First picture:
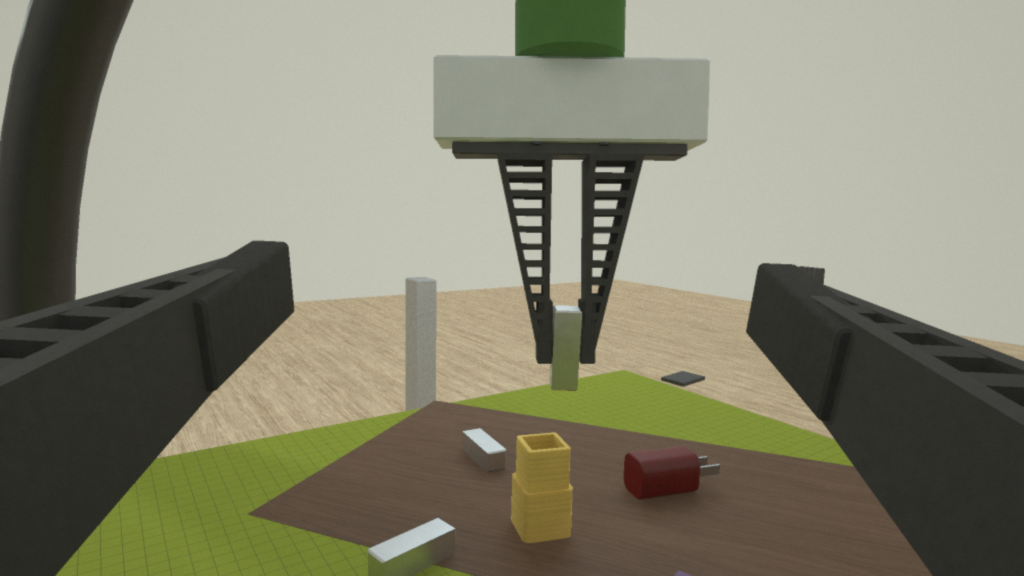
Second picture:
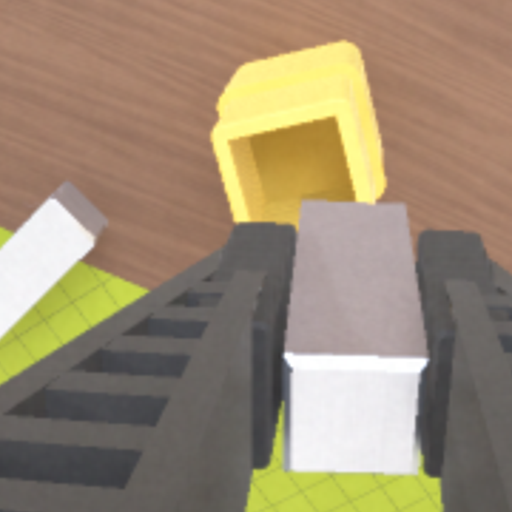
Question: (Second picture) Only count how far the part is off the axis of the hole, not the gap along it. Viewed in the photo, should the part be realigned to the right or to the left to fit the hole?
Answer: Left

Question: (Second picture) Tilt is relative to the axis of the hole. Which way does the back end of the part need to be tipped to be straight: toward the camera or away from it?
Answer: The back end needs to be tipped toward the camera.

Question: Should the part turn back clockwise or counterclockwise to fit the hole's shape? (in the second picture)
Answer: counterclockwise

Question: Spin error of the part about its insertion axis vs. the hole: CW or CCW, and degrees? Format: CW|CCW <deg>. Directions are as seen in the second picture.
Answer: CW 15

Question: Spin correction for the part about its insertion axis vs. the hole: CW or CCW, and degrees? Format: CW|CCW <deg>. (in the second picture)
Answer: CCW 15
